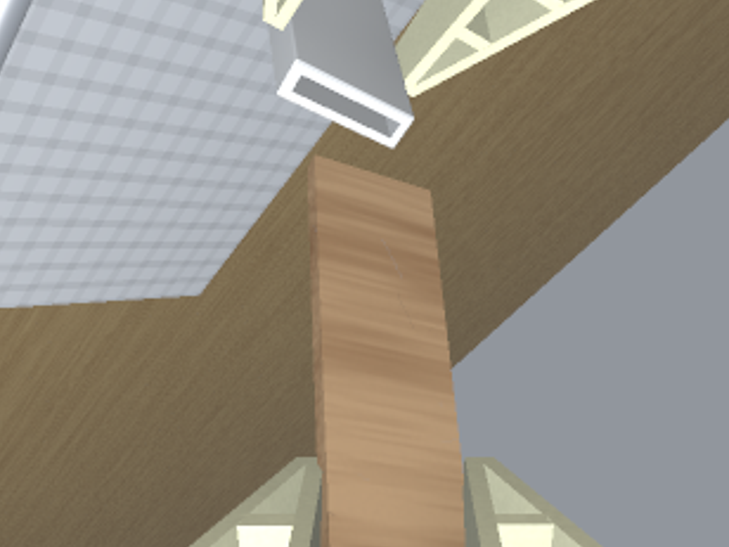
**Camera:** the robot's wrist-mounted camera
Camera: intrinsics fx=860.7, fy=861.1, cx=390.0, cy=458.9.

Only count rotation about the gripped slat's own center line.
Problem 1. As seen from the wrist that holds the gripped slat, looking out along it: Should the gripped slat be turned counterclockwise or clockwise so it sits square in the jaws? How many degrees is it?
Counterclockwise, 27°
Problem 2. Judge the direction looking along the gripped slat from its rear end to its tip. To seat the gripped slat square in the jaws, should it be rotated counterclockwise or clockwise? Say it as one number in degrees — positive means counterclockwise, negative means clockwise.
27
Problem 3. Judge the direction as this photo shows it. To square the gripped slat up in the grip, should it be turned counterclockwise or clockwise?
Counterclockwise
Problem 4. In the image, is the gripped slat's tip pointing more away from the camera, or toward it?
Away
